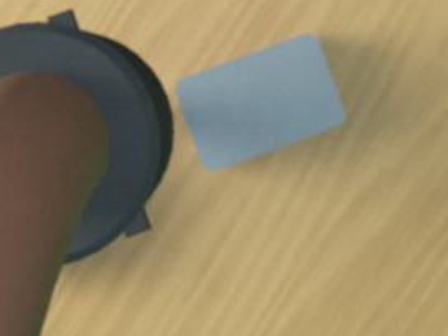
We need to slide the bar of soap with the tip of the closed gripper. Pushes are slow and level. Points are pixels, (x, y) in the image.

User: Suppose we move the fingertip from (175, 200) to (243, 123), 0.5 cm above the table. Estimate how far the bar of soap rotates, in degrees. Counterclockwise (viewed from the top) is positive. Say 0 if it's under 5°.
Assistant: 0
